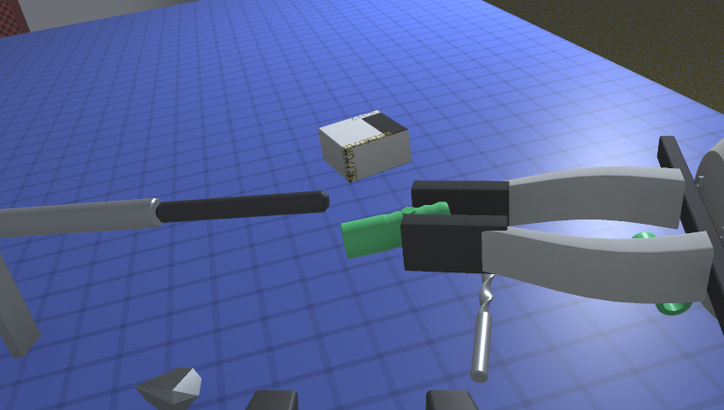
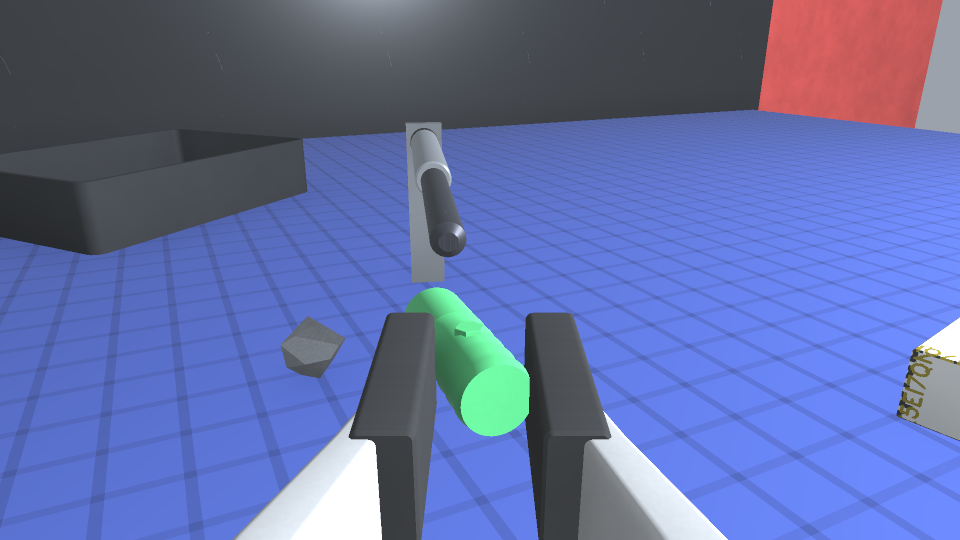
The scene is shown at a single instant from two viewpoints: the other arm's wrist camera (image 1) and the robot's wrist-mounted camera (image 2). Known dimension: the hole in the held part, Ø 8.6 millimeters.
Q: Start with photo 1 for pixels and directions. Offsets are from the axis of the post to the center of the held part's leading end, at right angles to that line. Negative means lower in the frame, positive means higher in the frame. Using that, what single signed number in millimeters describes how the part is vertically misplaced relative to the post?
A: -16 mm

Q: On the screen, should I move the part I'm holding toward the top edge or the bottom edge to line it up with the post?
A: top

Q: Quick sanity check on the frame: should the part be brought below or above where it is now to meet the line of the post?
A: Above

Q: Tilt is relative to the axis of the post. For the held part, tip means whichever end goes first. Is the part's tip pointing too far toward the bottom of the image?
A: Yes

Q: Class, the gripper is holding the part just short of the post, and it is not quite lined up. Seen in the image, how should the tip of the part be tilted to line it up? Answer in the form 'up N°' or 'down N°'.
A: up 9°

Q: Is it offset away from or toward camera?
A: Away

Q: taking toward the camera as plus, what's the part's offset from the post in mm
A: -5 mm

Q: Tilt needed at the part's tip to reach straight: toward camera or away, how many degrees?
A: Away, 9°

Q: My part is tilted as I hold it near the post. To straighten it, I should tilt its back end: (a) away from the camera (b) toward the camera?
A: b

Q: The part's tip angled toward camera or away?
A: toward
